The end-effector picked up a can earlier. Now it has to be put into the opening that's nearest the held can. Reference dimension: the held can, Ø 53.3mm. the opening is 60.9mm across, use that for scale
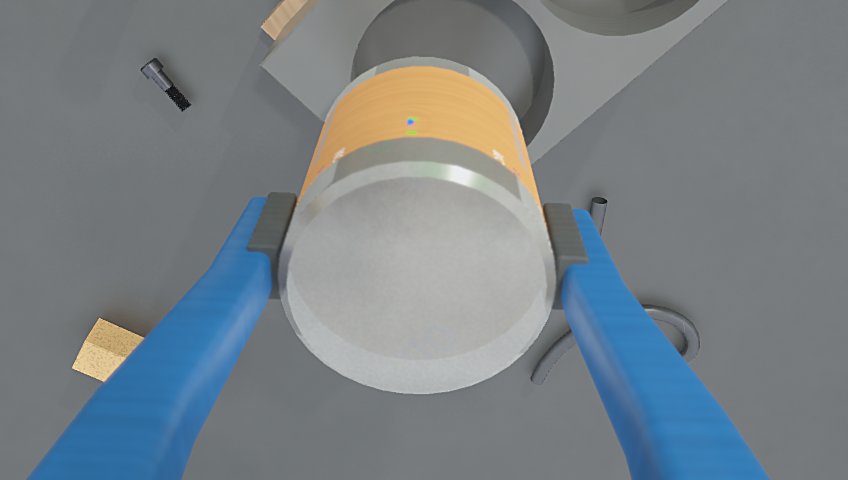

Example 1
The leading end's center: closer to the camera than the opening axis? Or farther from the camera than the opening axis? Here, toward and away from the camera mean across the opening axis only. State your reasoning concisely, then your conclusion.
Leading end at (422, 153), opening at (452, 87)
Gap along the axis ≈ 35.4 mm
Pushed straight in, it lands at (423, 106)
Its miss has a component of 18.6 px farther from the camera
Scale that way ≈ 3.18 px/mm
Offset = 18.6 / 3.18 = 5.8 mm
So: farther

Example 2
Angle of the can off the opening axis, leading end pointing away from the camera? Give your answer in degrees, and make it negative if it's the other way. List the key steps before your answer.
If it were straight, the can would be seen about 24° from end-on
It's seen about 24° from end-on
Its rear end leans 24 - 24 = 0°
So: 0

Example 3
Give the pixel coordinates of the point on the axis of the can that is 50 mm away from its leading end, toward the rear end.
(418, 250)
